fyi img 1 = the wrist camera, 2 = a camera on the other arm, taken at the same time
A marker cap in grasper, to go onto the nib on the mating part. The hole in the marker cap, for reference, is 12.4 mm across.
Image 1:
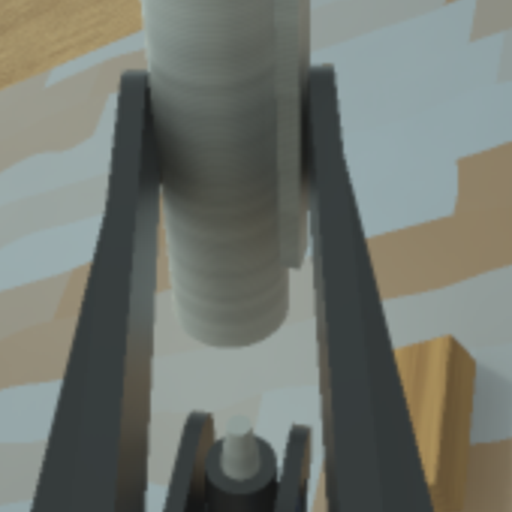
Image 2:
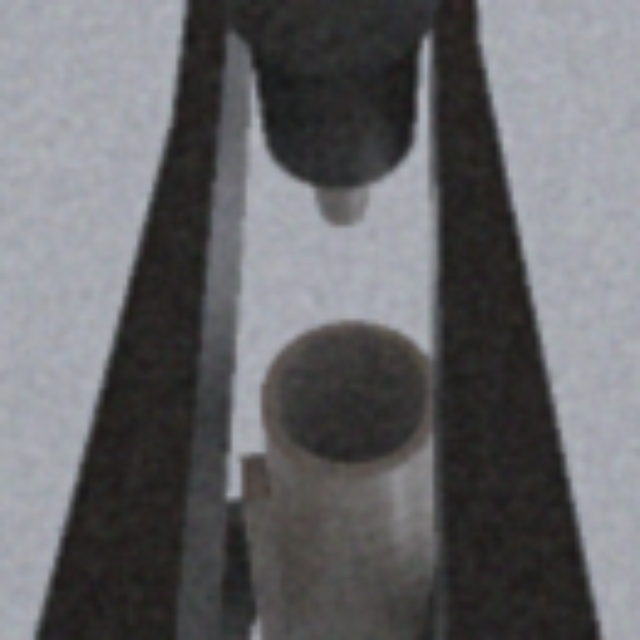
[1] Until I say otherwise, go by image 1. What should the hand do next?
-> It's lined up and straight, so slide it straight on.
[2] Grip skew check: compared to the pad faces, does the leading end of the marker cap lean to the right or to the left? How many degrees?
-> 0.0 deg
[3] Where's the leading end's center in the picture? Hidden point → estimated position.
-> [231, 303]
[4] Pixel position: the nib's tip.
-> [238, 425]
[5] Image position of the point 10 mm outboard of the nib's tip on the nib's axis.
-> [236, 382]
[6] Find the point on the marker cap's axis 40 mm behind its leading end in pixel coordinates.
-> [217, 64]
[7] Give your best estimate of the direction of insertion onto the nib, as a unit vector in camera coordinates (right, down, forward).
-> [0.03, 0.71, 0.70]
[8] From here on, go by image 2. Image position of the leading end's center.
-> [351, 396]
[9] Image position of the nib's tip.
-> [343, 207]
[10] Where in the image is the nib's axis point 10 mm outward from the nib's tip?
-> [346, 283]
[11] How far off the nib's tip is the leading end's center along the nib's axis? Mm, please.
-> 26.6 mm
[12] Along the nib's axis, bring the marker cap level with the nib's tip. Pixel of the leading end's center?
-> [343, 207]
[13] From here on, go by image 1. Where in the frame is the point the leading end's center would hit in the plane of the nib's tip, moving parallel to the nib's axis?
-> [238, 425]
